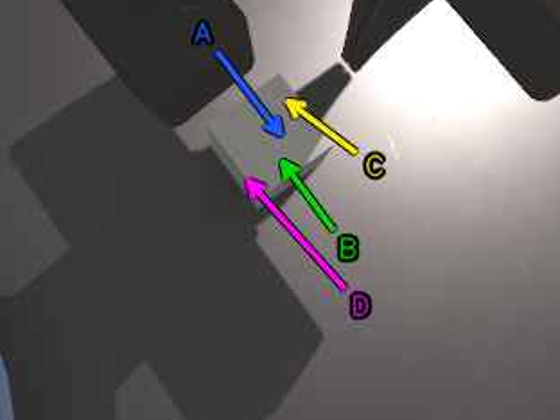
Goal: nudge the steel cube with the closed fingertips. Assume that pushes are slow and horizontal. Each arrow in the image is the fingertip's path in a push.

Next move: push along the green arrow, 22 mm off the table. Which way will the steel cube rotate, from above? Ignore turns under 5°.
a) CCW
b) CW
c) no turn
c
